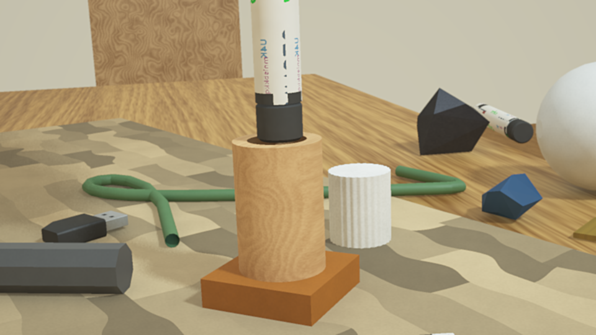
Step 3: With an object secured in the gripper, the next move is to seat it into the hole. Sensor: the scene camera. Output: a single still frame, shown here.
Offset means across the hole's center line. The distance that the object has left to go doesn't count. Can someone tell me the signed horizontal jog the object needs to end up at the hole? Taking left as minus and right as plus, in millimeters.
-1 mm
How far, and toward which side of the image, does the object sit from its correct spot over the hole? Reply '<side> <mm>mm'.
right 1mm
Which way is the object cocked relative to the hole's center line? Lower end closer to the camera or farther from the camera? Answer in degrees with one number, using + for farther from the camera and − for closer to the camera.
0
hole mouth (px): [276, 139]
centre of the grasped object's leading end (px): [280, 139]
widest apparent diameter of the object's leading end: 39 px
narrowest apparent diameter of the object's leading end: 7 px
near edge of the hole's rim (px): [277, 144]
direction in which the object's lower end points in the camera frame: [0.03, 0.97, 0.22]
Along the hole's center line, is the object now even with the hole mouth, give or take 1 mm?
yes
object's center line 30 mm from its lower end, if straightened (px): [275, 38]
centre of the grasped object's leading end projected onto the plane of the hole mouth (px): [280, 139]
